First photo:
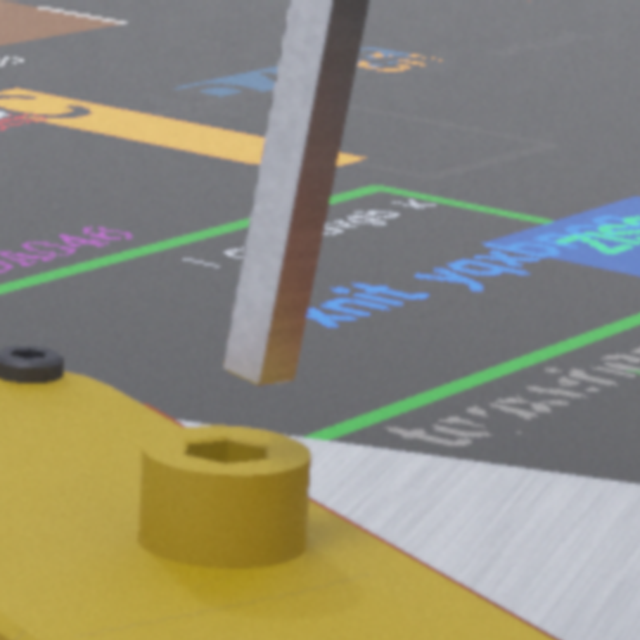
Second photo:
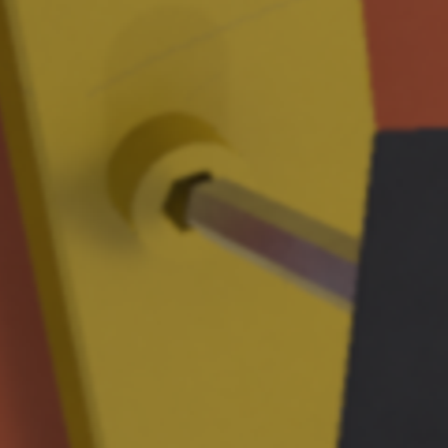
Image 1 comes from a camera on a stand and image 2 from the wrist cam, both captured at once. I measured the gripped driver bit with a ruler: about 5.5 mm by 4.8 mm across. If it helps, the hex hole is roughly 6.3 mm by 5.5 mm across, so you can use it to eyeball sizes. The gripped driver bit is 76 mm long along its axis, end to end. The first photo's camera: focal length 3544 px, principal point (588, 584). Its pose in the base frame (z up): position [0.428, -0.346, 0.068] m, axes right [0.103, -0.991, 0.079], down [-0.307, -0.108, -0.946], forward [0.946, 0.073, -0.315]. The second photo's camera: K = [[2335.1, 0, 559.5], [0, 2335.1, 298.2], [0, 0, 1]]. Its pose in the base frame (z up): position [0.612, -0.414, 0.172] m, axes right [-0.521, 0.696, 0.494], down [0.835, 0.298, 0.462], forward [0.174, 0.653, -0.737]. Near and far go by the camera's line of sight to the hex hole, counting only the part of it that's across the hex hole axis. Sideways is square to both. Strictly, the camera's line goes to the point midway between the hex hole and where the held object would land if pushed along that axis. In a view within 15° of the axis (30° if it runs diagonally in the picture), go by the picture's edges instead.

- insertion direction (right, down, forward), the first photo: [-0.08, 0.95, 0.32]
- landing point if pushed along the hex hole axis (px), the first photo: (254, 461)

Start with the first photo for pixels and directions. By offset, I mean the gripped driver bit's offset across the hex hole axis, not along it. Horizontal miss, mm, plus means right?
1.9 mm

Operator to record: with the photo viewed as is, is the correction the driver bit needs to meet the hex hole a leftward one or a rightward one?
Leftward
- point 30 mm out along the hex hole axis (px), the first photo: (248, 15)
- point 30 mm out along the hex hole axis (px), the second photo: (336, 364)
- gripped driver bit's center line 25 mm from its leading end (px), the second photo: (327, 262)

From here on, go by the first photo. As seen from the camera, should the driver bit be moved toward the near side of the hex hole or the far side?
far
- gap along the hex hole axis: 6.6 mm

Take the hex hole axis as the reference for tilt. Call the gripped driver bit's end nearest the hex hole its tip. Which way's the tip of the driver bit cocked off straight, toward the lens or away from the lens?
Away

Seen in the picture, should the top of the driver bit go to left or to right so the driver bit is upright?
left

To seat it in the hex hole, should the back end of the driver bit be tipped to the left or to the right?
left
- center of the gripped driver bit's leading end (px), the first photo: (259, 367)
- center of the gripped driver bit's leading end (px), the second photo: (213, 207)
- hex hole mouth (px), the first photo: (226, 449)

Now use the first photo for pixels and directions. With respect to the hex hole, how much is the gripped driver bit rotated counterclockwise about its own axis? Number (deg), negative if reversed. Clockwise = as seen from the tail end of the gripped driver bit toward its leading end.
0
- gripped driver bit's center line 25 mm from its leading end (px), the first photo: (323, 33)
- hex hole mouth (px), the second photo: (194, 202)
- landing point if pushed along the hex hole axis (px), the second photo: (184, 174)
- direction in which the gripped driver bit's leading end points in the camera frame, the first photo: [-0.21, 0.82, 0.53]
